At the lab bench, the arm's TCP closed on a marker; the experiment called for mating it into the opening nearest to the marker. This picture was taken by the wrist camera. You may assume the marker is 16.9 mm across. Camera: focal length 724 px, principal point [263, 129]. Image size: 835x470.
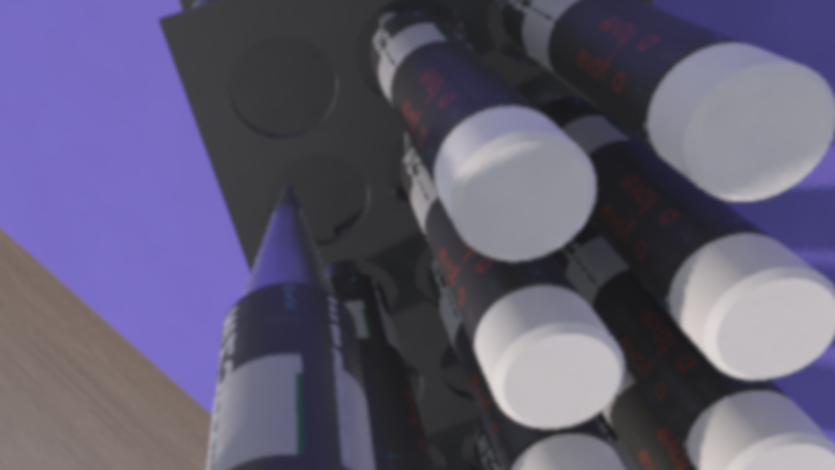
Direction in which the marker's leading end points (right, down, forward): [0.03, -0.46, 0.89]
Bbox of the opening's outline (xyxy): [229, 35, 337, 138]
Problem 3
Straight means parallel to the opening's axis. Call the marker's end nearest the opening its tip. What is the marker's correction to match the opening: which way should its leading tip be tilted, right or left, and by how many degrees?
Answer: Left, 2 degrees
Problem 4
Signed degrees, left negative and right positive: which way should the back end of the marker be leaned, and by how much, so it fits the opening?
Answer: +2°
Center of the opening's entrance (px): [283, 88]
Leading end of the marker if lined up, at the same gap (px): [289, 151]
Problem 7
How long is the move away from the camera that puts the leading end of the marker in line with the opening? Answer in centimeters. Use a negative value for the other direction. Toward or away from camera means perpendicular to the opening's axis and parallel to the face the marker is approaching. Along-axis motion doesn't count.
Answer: -0.67
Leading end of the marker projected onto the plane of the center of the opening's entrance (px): [282, 119]
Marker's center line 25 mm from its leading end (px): [289, 287]
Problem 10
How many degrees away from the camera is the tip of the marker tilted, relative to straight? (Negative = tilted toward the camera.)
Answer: -6°
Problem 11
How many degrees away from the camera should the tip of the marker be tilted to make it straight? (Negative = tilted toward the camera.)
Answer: 6°
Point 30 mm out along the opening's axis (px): [289, 143]
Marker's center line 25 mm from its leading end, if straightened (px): [295, 270]
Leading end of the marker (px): [288, 188]
